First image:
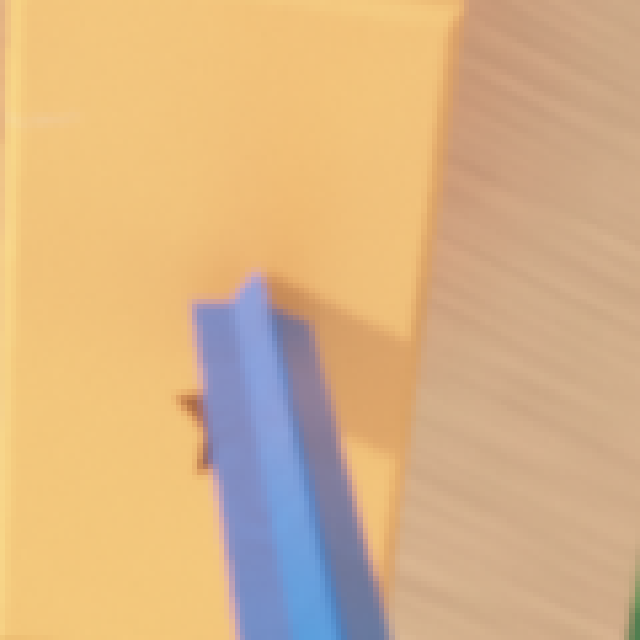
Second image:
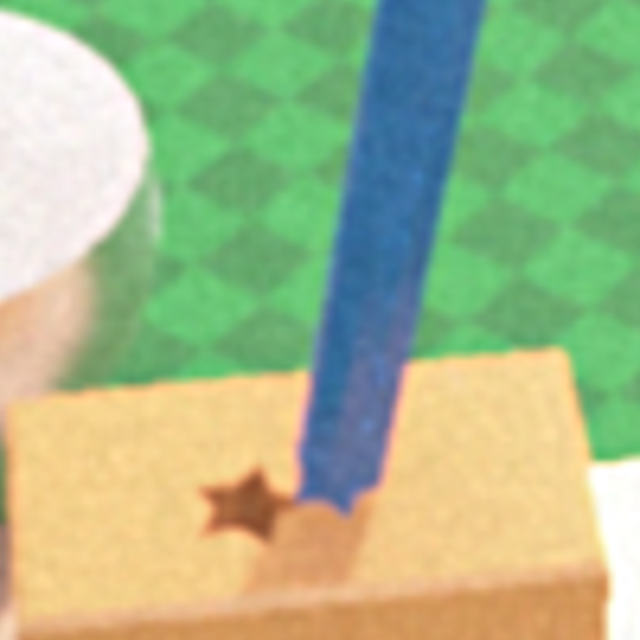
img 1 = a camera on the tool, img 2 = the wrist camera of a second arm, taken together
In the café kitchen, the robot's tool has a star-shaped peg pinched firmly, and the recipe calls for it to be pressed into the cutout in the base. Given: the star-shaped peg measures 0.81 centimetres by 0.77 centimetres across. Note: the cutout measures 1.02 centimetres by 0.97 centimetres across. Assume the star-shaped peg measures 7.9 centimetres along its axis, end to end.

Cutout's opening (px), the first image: [245, 424]
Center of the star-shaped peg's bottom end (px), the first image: [247, 331]
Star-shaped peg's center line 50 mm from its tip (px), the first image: [301, 613]
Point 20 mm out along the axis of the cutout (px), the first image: [239, 571]
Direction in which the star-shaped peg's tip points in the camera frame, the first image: [-0.17, -0.50, 0.85]
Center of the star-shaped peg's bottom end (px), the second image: [333, 484]
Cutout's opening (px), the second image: [246, 506]
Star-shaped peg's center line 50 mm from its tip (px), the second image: [422, 31]
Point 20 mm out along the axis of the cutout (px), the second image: [233, 332]
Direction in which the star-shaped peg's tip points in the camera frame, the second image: [-0.20, 0.67, 0.71]
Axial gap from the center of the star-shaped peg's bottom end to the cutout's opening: 0.0013 m
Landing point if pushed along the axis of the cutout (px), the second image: [333, 494]
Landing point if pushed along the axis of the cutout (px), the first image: [248, 323]

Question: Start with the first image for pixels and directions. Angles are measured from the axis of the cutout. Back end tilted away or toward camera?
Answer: toward

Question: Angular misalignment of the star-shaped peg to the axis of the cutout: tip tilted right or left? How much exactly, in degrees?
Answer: Left, 4°

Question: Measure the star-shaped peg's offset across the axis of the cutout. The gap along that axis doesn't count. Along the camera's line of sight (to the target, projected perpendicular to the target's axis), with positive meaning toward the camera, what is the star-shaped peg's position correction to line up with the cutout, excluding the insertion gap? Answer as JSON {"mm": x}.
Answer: {"mm": -7.6}

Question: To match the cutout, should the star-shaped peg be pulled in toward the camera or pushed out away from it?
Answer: Pushed out

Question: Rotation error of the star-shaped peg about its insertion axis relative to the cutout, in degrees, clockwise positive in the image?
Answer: +5

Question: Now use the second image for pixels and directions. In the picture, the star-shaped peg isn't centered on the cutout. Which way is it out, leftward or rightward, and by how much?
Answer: Rightward, 7.5 mm
